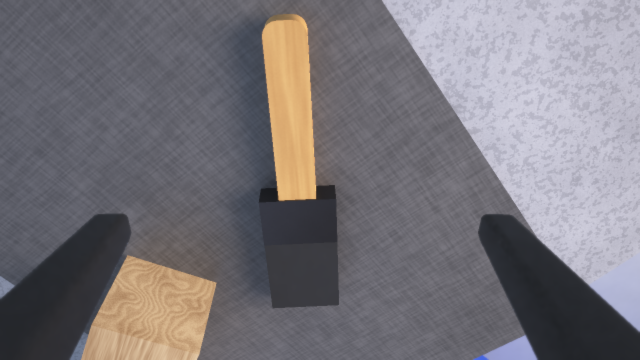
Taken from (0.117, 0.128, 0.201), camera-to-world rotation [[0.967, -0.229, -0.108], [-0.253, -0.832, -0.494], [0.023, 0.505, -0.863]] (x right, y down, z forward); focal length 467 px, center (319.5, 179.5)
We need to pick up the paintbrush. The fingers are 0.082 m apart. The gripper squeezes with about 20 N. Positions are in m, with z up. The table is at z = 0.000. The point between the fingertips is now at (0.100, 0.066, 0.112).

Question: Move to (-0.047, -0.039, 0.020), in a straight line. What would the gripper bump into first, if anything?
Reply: The block

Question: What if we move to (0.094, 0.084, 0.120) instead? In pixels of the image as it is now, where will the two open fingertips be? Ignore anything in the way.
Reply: (49, 182) and (457, 183)

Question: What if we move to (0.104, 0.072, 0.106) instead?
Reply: (143, 187) and (487, 188)
